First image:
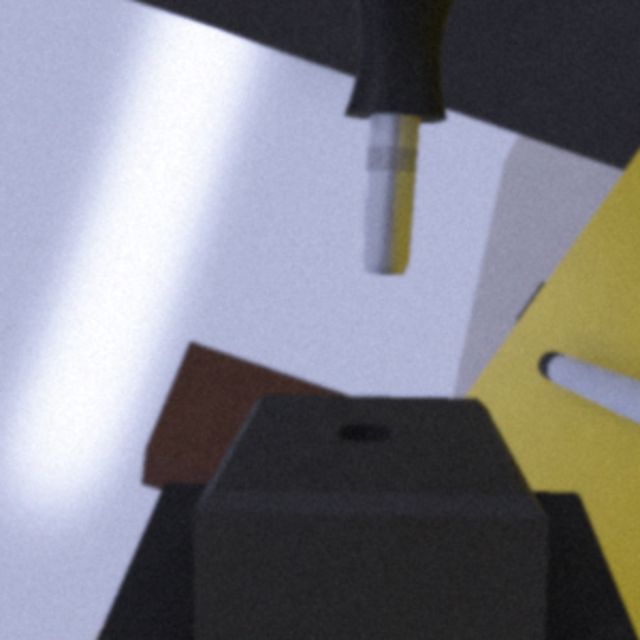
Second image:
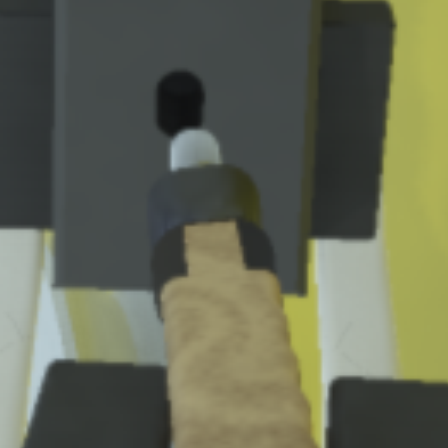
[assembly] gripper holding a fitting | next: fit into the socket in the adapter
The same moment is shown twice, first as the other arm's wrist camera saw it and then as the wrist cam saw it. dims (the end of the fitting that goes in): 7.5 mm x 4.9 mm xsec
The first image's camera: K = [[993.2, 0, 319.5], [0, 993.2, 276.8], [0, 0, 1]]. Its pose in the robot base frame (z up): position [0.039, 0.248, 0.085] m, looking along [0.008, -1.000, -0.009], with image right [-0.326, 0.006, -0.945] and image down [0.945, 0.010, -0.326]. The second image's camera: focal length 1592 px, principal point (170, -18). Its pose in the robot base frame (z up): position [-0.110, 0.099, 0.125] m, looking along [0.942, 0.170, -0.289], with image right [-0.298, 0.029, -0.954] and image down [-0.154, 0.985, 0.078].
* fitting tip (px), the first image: (383, 272)
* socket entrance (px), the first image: (364, 432)
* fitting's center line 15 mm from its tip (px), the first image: (393, 128)
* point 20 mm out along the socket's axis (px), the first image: (366, 244)
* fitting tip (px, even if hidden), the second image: (195, 160)
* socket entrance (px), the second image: (179, 104)
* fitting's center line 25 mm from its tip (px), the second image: (211, 259)
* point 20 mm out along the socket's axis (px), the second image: (176, 168)
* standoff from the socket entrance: 17.1 mm
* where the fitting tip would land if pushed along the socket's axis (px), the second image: (195, 106)
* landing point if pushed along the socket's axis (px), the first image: (381, 433)
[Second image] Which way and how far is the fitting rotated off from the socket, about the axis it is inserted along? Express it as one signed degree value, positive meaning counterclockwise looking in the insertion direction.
+7°
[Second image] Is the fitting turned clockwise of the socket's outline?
No.
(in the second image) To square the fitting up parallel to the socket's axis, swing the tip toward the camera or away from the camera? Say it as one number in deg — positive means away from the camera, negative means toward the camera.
0
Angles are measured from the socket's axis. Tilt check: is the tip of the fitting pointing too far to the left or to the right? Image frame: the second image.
left
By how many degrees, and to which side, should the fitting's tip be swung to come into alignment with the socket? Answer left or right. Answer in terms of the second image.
3 degrees, right
